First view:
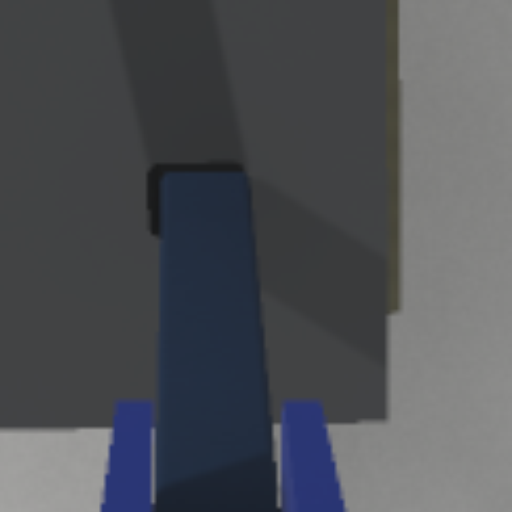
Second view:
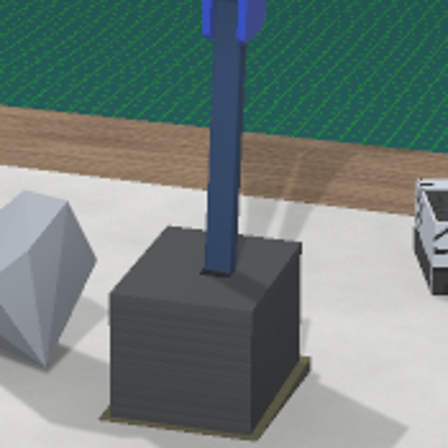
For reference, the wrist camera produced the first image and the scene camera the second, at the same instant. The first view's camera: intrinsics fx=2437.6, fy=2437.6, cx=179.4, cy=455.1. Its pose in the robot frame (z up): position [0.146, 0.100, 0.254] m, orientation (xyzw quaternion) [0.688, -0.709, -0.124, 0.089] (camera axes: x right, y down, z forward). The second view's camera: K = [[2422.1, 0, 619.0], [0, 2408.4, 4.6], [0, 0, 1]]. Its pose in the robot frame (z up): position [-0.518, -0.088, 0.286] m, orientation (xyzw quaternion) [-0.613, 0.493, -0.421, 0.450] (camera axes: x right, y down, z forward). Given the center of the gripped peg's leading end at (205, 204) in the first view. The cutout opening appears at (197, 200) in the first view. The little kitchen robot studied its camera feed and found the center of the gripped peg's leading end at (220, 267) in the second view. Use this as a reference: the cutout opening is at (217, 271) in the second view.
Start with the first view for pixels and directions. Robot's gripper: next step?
Tilt the gripped peg's tail end 2° left, pivoting on its tip. Roll it 2° counterclockwise, as seen from its tail end. Shift the gripped peg 0.8 mm left. Then push it straight in.
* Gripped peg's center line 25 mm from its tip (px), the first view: (209, 298)
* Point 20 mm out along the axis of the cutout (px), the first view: (188, 270)
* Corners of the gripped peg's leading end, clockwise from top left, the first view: (161, 172), (250, 172), (249, 235), (162, 235)
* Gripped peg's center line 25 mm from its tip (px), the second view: (223, 186)
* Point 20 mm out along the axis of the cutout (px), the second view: (217, 206)
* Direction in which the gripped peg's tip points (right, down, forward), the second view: [-0.10, 0.94, 0.34]
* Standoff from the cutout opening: 1.5 mm
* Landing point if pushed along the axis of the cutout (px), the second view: (220, 271)
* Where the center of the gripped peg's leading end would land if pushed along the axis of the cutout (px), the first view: (206, 199)
